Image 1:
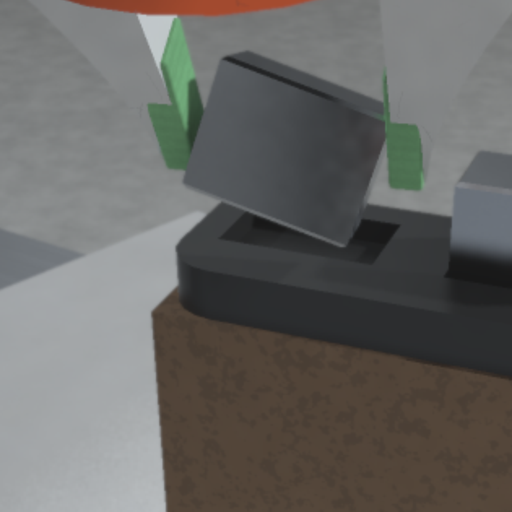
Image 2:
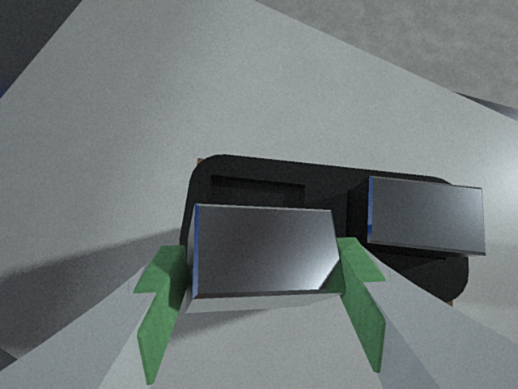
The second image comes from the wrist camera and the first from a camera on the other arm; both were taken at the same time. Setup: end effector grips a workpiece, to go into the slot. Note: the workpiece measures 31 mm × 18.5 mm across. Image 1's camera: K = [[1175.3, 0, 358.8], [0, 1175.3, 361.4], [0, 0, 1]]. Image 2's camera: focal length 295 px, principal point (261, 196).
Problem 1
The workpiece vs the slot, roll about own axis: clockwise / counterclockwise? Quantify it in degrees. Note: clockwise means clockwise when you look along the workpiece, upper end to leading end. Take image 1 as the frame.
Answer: Counterclockwise, 9°

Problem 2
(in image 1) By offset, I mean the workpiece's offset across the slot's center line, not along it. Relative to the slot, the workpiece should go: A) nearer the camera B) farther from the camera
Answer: B

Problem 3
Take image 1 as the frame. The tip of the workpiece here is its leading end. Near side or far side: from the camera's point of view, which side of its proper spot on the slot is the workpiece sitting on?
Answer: Near side

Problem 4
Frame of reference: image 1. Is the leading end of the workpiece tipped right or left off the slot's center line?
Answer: Left

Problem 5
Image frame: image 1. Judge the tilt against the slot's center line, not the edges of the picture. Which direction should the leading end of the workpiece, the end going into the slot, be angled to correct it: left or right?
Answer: right

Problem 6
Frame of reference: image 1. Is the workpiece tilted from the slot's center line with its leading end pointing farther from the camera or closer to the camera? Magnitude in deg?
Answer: Closer, 10°

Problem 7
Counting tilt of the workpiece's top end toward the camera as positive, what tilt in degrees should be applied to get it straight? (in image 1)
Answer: 10°
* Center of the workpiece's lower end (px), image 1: (272, 208)
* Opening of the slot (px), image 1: (311, 231)
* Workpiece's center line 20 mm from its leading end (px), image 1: (307, 104)
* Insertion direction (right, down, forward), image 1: [-0.03, 0.85, 0.52]
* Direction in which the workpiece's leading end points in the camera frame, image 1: [-0.34, 0.88, 0.33]
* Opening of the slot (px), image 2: (254, 208)
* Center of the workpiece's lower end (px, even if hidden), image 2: (245, 273)
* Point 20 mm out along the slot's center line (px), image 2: (253, 194)
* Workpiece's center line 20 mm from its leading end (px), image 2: (266, 253)
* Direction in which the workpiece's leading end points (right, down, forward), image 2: [-0.28, 0.44, 0.85]
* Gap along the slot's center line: 13.6 mm
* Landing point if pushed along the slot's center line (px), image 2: (247, 272)
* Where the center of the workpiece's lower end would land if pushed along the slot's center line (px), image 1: (273, 275)
